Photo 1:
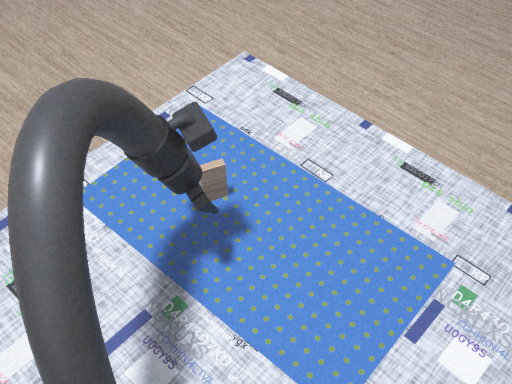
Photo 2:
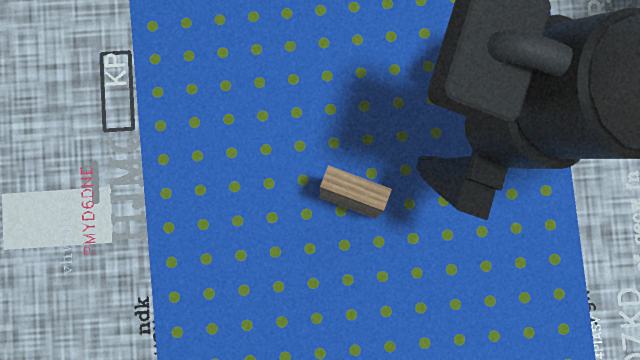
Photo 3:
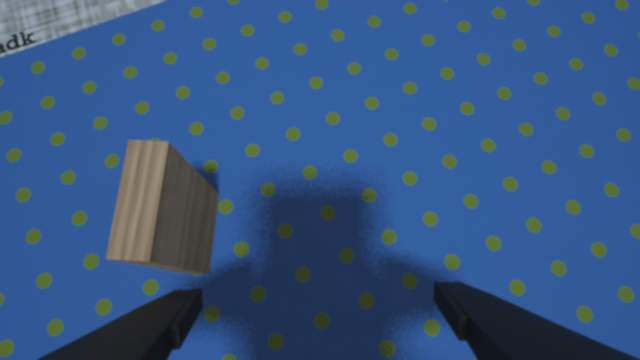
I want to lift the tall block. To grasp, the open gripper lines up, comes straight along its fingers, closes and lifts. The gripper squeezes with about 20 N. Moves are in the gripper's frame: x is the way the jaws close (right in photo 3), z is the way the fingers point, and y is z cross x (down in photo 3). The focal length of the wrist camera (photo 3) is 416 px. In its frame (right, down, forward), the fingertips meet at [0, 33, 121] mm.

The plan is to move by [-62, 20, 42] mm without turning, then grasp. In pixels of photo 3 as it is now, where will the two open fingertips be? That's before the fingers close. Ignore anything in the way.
[76, 304] and [246, 299]

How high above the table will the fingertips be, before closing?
46 mm

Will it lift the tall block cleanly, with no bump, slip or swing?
No.
